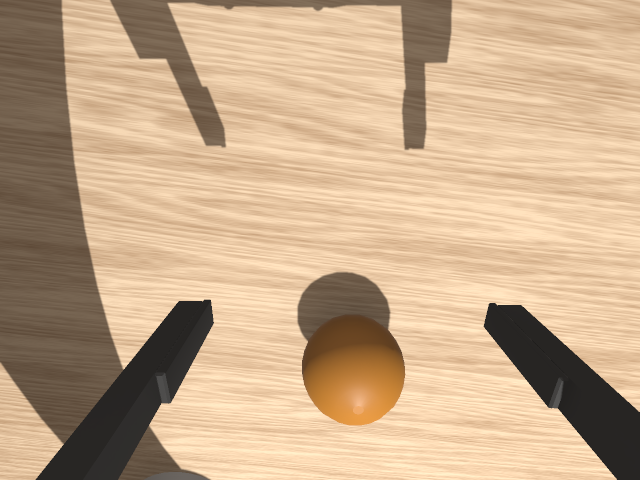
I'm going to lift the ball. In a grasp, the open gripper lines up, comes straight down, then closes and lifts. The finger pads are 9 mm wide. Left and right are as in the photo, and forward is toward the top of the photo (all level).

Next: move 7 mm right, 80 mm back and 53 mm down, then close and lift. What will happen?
It's held firmly, and lifts cleanly.
